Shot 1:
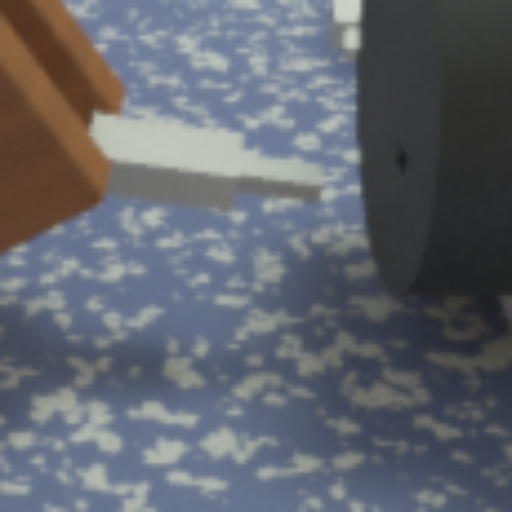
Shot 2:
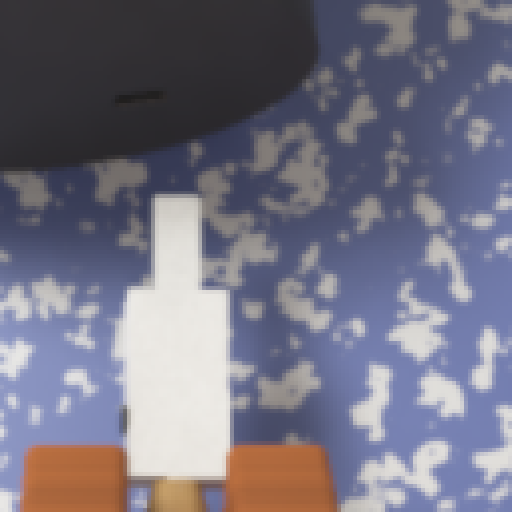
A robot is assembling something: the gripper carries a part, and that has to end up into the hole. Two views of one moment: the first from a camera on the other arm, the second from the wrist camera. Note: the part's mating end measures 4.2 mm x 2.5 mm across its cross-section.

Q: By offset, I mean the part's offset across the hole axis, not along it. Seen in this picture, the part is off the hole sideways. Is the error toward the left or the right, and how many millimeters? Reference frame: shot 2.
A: Toward the right, 2.2 mm

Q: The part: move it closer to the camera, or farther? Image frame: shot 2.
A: Closer

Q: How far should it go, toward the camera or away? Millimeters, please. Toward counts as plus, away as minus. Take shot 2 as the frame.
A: +1.8 mm

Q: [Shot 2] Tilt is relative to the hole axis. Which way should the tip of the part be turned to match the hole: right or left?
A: Left

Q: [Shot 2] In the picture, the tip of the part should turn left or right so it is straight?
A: left

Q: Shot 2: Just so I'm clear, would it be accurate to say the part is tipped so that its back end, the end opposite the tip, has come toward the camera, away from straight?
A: Yes

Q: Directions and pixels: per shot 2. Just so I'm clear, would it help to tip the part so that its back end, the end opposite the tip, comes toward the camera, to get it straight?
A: No
